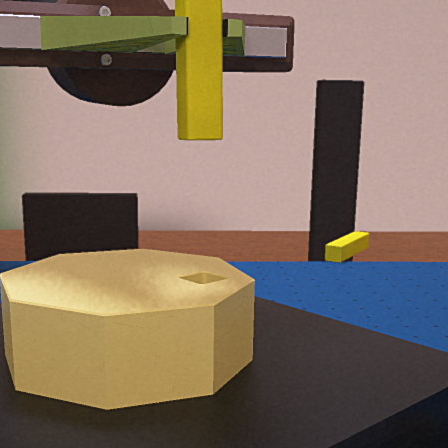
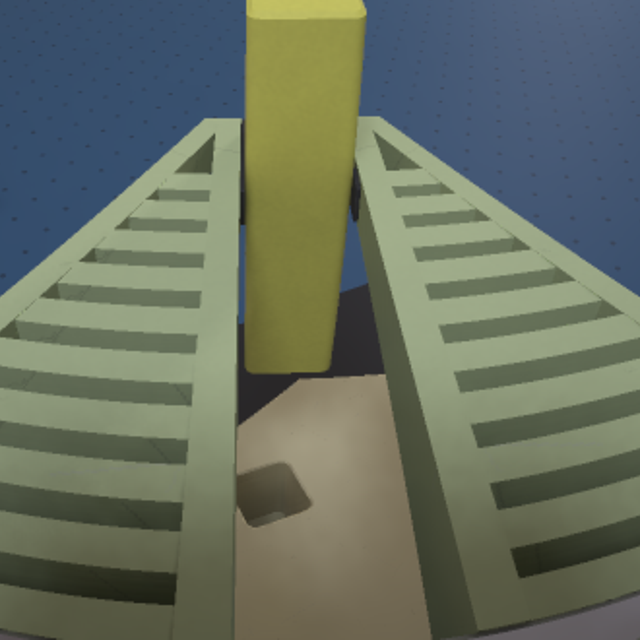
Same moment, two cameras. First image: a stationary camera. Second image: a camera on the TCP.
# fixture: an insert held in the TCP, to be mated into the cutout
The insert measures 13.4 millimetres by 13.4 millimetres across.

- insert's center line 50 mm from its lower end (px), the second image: [299, 89]
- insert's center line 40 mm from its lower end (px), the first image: [198, 20]
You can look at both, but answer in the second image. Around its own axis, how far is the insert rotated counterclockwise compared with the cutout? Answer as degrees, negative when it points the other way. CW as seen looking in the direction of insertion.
-23
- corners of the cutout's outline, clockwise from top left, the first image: [176, 276], [204, 270], [229, 277], [201, 284]
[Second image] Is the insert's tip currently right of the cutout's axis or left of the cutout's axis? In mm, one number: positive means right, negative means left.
+2
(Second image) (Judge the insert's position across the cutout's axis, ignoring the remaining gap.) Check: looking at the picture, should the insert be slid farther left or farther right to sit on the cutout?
Farther left
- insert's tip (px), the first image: [200, 139]
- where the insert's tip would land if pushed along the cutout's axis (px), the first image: [199, 278]
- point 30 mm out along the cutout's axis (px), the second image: [271, 418]
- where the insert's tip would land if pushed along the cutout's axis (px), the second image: [278, 489]
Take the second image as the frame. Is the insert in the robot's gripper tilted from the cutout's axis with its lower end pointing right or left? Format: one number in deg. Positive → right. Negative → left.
0
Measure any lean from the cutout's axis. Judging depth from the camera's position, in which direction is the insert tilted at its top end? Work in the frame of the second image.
Toward the camera's position
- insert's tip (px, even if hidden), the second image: [286, 343]
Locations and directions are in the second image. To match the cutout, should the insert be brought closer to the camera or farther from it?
Closer
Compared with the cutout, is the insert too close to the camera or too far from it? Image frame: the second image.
Too far
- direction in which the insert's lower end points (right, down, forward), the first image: [0.00, 0.97, 0.24]
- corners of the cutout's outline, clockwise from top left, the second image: [224, 478], [285, 459], [314, 506], [250, 528]
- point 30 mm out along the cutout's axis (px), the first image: [203, 198]
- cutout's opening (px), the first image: [203, 277]
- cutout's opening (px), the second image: [268, 493]
